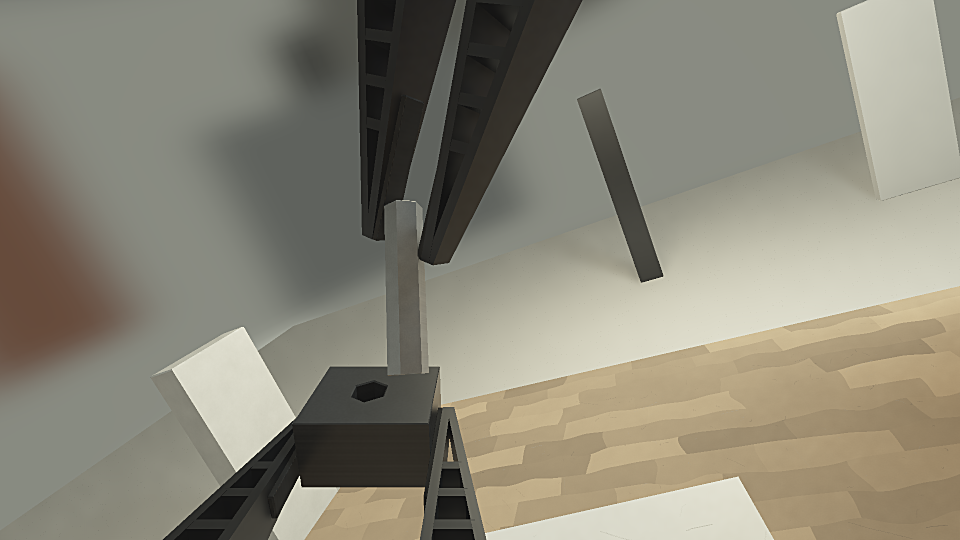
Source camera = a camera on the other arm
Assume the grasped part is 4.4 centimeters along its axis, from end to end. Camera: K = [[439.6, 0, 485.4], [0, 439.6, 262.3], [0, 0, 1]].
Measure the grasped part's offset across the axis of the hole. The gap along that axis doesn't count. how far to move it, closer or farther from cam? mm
farther, 33 mm
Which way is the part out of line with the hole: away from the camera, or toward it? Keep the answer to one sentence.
It is out of line toward the camera.
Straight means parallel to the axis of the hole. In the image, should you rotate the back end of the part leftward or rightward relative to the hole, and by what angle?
Leftward, 3°
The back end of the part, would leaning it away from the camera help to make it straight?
No
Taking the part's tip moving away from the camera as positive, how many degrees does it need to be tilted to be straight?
30°
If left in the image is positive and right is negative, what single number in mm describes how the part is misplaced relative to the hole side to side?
-11 mm
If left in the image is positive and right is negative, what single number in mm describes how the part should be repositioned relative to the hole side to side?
+11 mm
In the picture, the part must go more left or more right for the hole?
More left
